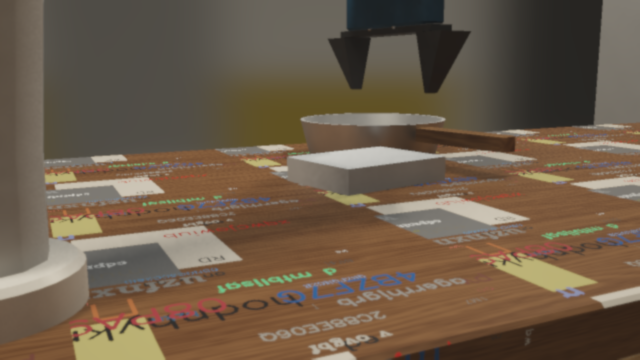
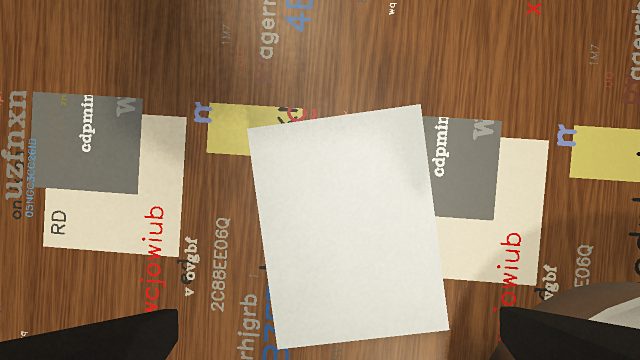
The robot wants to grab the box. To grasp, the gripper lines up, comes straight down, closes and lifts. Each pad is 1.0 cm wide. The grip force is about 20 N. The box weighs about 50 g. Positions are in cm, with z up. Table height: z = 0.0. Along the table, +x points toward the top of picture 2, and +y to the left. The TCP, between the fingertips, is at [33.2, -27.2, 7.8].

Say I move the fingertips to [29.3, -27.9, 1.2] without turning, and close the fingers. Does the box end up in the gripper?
No

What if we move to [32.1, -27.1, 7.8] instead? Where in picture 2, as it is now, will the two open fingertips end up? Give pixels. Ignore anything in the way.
[176, 356] and [497, 356]

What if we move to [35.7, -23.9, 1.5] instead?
[172, 218] and [372, 215]

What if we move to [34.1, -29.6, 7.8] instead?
[253, 296] and [581, 293]

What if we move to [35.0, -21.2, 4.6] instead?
[75, 245] and [315, 242]

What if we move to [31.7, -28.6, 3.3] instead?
[254, 312] and [480, 310]

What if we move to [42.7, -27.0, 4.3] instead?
[211, 64] and [457, 55]
